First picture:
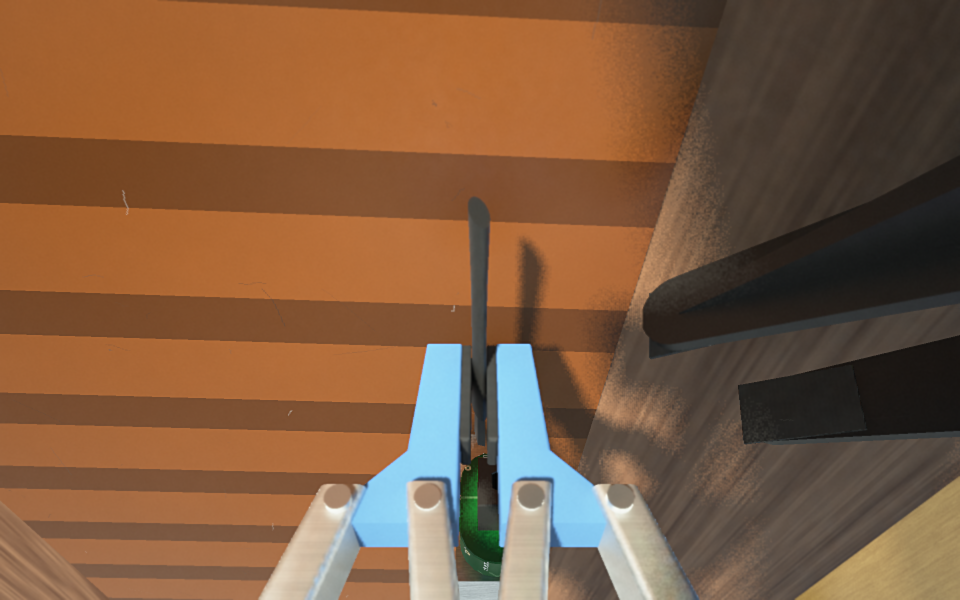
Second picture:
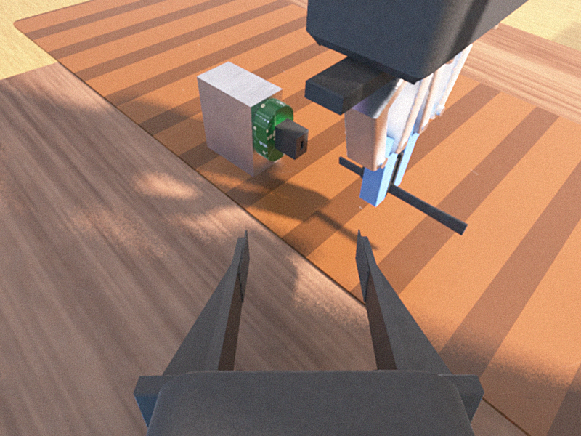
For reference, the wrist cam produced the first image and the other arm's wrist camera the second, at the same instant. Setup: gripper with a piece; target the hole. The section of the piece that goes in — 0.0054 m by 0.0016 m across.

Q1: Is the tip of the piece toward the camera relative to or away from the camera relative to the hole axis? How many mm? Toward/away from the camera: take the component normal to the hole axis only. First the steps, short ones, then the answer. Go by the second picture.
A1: The second picture: tip at (339, 159), hole at (302, 145)
The first picture: tip at (479, 437), hole at (496, 480)
Let g be the gap along the axis, d the offset away from the second picture's camera, and s the offset downward in the second picture
s ≈ -3.2 mm
In the second picture it looks 20.1 mm out along the axis: 0.88 g + 0.48 d = 20.1
In the first picture it looks -4.6 mm across the axis (right is positive): -0.75 d + 0.66 s = -4.6
Solving: g = 21.0 mm, d = 3.3 mm
Answer: Away, 3.3 mm

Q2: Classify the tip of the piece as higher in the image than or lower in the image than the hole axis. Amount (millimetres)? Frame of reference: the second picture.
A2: Higher, 3.2 mm

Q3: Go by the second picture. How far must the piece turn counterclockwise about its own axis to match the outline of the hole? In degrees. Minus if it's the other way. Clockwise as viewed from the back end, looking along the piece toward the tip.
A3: -12
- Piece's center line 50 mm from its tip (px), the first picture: (479, 290)
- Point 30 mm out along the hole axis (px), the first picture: (498, 417)
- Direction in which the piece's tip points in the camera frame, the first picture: [0.00, 0.72, 0.70]
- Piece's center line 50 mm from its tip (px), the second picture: (427, 209)
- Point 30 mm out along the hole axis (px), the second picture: (348, 172)
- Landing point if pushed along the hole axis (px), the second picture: (307, 141)
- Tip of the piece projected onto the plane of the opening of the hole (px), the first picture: (479, 480)

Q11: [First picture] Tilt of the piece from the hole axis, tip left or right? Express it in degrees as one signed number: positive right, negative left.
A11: 0
